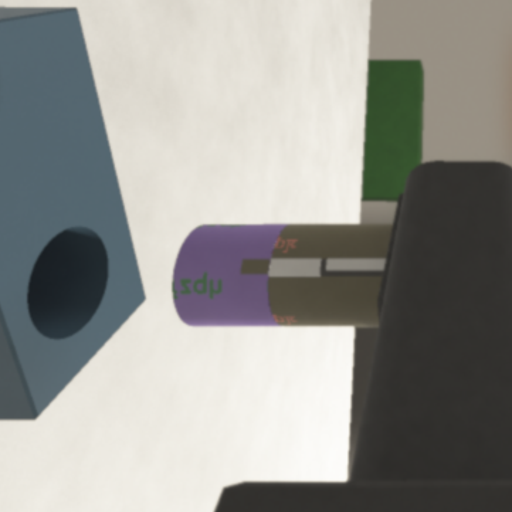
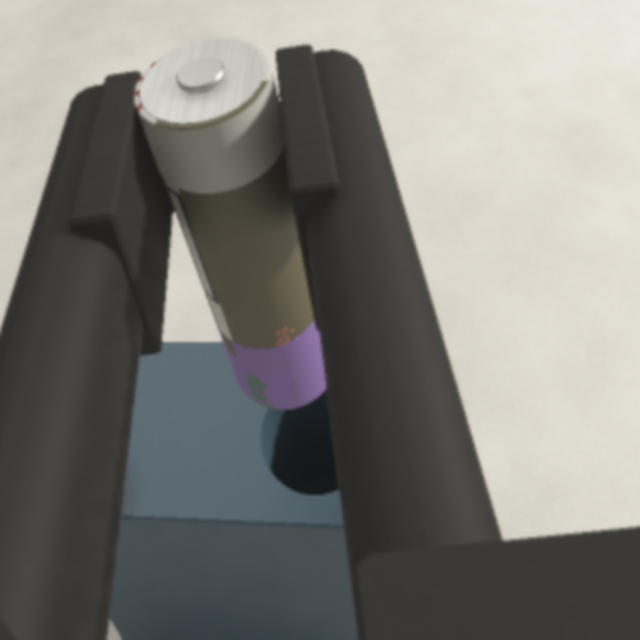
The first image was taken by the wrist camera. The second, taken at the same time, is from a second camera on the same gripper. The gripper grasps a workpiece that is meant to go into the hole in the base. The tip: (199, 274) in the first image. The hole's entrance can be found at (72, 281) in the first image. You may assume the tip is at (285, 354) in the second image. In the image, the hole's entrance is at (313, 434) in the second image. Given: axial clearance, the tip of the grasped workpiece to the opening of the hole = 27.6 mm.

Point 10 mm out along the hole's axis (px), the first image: (119, 281)
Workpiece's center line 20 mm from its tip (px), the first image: (292, 273)
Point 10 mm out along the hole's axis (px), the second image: (307, 406)
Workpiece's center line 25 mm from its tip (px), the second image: (260, 272)
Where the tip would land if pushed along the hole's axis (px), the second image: (304, 434)
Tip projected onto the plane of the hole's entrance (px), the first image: (69, 273)
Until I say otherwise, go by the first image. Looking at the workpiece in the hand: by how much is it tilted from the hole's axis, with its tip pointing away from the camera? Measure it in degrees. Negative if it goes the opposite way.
2
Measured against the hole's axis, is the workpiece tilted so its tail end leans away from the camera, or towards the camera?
Towards
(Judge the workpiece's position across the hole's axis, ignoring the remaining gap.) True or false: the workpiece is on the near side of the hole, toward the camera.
True
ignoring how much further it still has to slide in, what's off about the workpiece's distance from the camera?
it's too close
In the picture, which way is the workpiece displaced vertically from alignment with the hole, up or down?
Up
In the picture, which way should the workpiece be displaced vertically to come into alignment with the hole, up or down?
Down
